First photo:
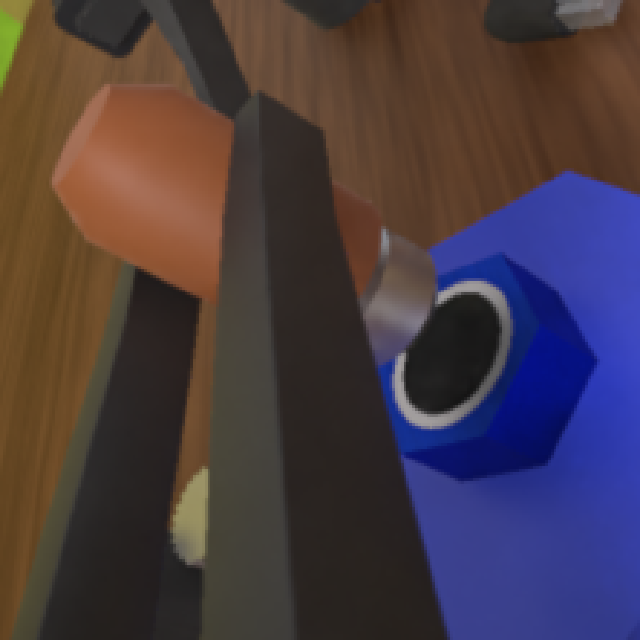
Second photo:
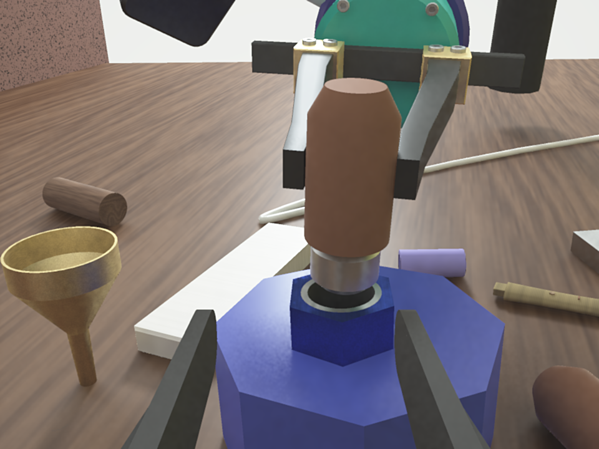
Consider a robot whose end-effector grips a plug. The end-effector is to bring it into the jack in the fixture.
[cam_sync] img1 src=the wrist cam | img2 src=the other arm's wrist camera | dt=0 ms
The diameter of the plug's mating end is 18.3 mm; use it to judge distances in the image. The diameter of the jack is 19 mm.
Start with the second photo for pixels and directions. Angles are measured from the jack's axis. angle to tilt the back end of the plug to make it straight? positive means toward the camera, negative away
-4°
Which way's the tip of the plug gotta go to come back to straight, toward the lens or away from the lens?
Toward
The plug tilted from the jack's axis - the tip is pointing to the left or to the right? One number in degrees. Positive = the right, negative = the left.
-4
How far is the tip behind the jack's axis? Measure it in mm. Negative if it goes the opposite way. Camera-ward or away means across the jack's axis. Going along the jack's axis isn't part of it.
-5.5
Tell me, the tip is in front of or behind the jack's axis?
In front
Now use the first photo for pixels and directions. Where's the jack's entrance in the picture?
(450, 352)
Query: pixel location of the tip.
(408, 314)
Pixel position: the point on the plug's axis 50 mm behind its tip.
(101, 146)
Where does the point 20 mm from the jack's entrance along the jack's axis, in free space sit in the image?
(347, 295)
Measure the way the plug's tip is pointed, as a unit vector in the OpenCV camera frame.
[0.80, 0.46, 0.38]
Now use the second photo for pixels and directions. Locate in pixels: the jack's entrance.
(341, 291)
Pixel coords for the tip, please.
(343, 281)
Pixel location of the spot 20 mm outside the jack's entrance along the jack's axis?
(340, 226)
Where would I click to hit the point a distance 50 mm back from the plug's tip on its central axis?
(355, 98)
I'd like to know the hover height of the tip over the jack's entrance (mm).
6.0 mm
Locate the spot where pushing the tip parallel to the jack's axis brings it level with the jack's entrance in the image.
(343, 301)
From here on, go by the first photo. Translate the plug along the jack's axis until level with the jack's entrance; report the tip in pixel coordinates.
(436, 330)
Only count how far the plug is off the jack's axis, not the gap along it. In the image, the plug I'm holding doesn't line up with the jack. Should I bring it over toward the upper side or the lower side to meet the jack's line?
lower
